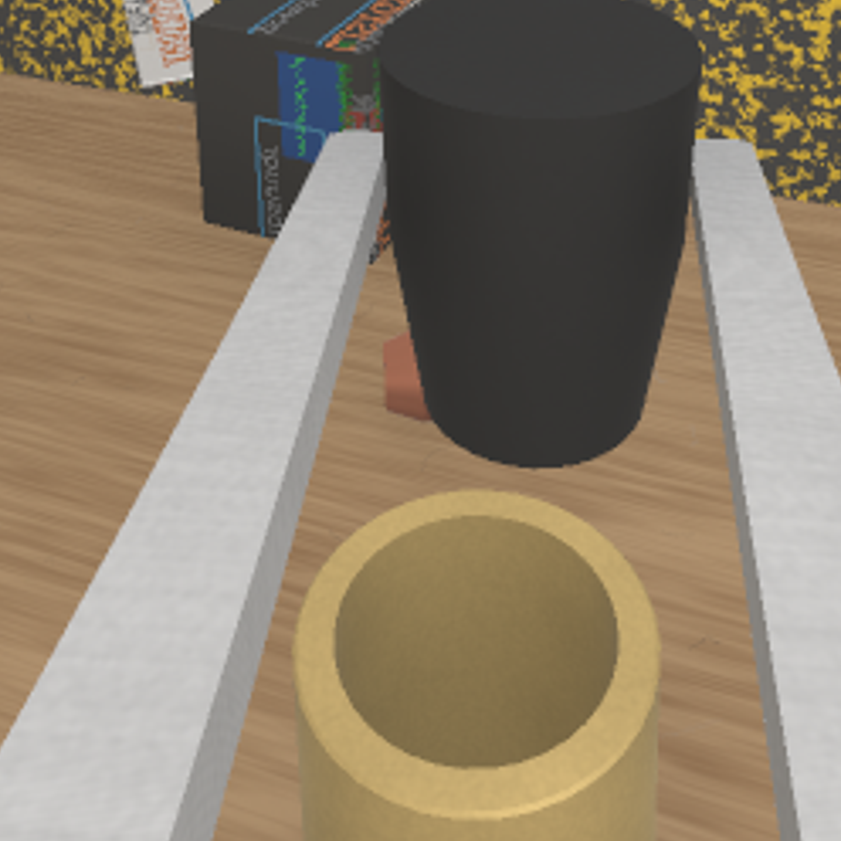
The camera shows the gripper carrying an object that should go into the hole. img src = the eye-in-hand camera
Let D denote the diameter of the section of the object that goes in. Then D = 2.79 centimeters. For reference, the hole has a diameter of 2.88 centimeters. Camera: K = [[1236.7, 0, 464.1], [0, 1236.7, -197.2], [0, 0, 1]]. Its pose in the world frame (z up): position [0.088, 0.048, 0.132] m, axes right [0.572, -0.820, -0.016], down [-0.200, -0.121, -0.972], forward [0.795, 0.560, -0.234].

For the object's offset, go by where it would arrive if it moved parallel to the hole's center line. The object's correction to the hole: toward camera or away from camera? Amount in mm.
Toward camera, 2.5 mm.
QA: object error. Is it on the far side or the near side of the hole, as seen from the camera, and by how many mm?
Far side, 2.5 mm
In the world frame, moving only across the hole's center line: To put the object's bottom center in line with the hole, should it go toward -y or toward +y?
+y
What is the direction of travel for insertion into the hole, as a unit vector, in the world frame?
[0.00, 0.00, -1.00]
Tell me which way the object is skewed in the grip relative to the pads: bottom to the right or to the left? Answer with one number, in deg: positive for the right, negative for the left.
-2
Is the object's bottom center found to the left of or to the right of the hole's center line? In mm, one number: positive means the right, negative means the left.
5.9
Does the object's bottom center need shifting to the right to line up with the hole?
no
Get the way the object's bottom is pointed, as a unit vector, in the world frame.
[-0.03, 0.00, -1.00]
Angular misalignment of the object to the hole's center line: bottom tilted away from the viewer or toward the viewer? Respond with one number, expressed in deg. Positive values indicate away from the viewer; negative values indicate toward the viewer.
-1
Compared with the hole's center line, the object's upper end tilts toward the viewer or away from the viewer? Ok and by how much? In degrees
away, 1 degree
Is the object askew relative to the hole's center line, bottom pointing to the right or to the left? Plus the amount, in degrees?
left, 1 degree
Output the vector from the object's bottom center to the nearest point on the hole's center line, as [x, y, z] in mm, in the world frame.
[-5.3, 3.6, 0.0]
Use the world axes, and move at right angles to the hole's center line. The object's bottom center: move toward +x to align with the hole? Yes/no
no
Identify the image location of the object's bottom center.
(533, 387)
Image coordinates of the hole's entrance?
(476, 628)
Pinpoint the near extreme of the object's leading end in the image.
(537, 468)
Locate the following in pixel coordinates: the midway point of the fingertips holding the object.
(538, 152)
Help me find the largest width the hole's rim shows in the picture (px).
285 px
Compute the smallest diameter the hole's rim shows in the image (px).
252 px
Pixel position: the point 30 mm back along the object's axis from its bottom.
(537, 104)
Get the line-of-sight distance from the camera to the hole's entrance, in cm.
15.0 cm
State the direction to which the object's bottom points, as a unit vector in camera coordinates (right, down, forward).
[0.00, 0.98, 0.22]
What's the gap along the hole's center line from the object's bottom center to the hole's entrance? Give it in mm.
26.3 mm
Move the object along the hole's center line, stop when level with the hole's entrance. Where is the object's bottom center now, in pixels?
(534, 607)
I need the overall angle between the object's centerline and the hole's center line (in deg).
1 degree
